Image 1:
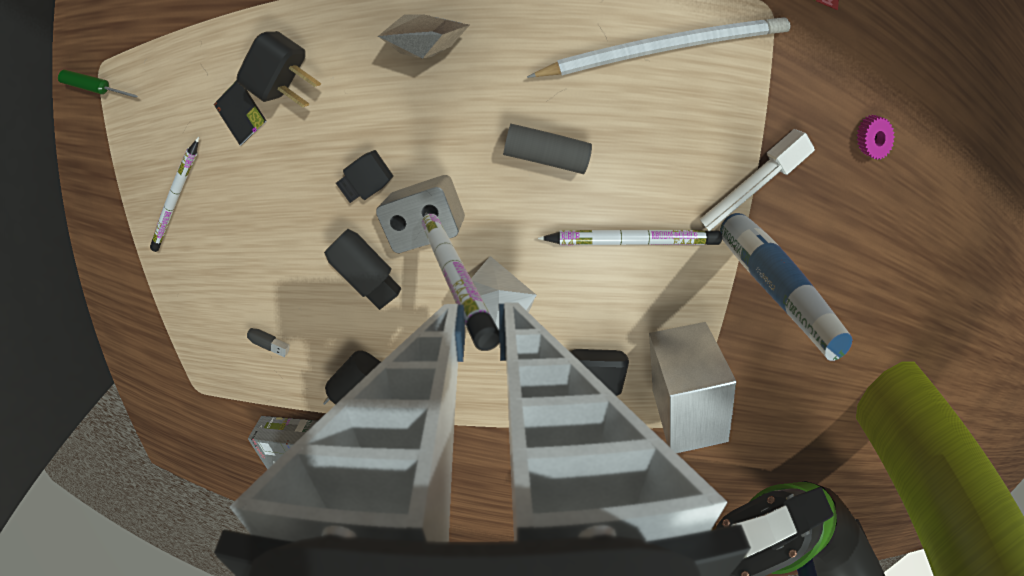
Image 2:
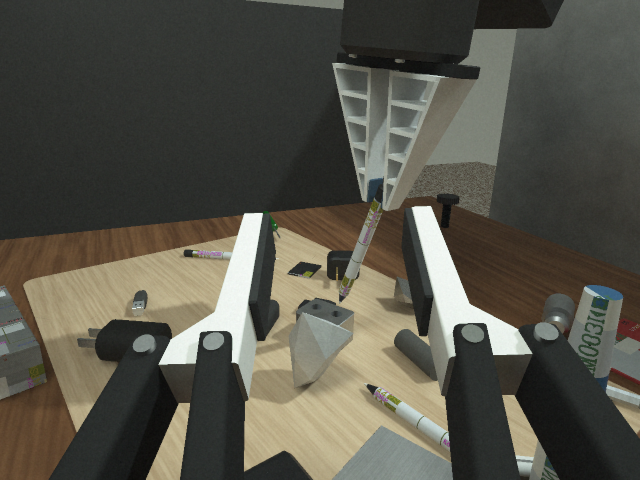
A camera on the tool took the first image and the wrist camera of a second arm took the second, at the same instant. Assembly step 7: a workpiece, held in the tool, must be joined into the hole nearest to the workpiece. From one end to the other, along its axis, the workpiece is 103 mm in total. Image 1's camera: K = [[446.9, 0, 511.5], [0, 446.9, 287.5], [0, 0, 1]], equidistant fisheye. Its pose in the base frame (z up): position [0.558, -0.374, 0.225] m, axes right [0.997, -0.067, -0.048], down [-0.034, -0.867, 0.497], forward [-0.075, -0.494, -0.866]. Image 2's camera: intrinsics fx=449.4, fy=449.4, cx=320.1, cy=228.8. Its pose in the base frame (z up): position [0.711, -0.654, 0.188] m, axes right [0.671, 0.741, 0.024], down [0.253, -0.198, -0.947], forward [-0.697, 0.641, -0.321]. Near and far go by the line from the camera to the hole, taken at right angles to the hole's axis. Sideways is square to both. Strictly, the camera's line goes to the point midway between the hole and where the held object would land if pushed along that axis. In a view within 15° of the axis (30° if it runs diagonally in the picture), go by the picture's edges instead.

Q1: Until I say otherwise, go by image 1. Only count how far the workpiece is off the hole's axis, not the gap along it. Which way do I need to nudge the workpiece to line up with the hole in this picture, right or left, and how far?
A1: Right, 1.5 mm

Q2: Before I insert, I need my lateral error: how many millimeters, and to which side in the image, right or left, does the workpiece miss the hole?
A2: 1.5 mm, left

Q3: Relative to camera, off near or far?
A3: Near

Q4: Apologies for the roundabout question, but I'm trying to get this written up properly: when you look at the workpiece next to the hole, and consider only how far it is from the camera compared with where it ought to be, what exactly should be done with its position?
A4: Move it farther from the camera

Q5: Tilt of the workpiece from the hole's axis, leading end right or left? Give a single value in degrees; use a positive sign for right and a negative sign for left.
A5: -19

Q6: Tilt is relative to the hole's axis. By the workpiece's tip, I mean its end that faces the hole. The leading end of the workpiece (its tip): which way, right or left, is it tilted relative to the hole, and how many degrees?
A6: Left, 19°
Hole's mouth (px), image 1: (430, 212)
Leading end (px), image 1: (426, 213)
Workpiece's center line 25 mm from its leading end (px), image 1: (435, 233)
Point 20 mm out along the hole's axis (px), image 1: (420, 228)
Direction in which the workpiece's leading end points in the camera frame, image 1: [-0.33, -0.48, 0.81]
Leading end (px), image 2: (339, 303)
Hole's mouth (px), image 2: (336, 313)
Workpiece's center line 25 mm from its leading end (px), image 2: (349, 279)
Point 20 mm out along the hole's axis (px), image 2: (337, 289)
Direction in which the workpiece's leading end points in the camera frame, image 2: [-0.24, 0.78, 0.58]
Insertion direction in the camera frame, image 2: [-0.02, 0.95, 0.32]
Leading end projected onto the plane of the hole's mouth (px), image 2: (339, 312)
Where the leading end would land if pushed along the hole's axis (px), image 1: (429, 207)
